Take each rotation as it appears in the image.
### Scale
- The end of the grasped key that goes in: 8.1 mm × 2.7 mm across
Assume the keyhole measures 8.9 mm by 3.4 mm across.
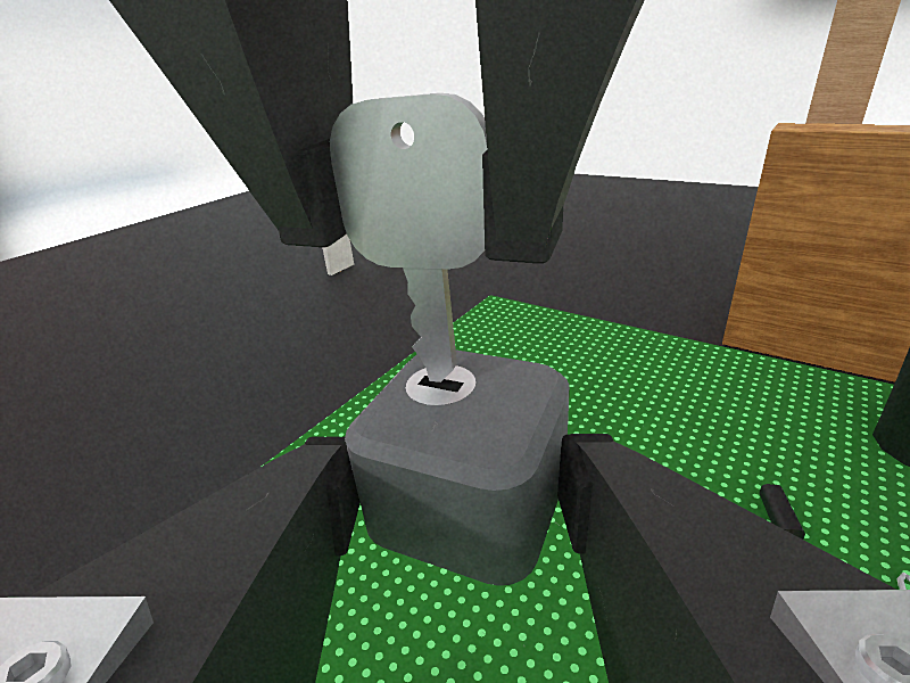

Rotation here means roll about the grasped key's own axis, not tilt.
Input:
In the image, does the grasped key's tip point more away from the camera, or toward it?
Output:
Away
